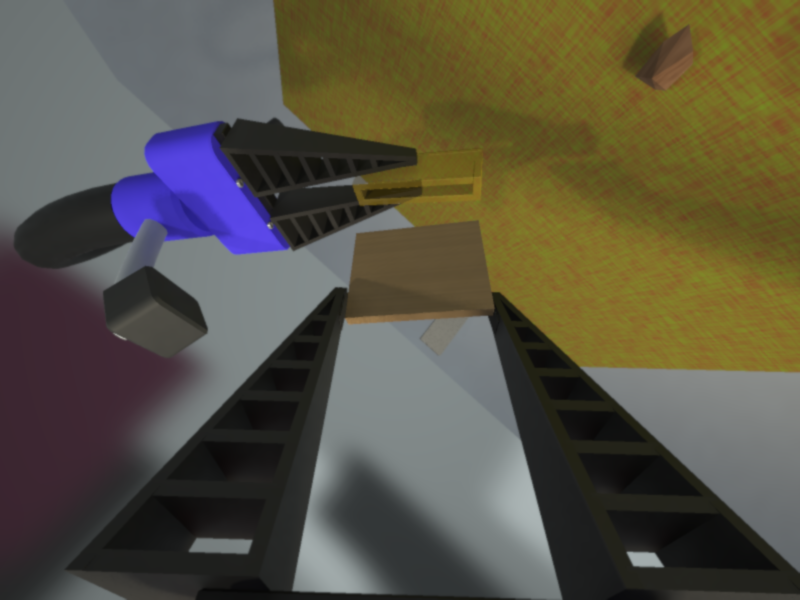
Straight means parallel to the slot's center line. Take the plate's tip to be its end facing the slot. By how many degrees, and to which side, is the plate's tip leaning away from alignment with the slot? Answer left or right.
8 degrees, left
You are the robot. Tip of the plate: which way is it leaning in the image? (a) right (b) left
b
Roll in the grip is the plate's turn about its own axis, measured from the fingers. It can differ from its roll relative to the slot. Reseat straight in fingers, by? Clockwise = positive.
+10°
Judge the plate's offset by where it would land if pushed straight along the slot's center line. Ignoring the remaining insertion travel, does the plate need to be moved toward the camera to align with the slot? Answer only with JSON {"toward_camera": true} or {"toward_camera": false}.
{"toward_camera": false}
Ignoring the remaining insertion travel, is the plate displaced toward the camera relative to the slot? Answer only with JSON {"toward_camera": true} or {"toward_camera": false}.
{"toward_camera": true}
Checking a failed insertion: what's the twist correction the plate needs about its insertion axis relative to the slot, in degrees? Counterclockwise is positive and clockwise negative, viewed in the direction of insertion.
2°
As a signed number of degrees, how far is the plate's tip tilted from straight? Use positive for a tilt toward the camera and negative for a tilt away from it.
-5°
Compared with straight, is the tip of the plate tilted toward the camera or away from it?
The tip is tilted 5° away from the camera.
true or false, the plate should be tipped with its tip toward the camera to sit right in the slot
true
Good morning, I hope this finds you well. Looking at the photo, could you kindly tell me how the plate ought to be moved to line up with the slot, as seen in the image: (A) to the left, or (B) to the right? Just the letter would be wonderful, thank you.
A
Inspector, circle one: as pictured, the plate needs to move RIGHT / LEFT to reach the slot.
Left
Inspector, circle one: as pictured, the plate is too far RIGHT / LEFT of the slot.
Right
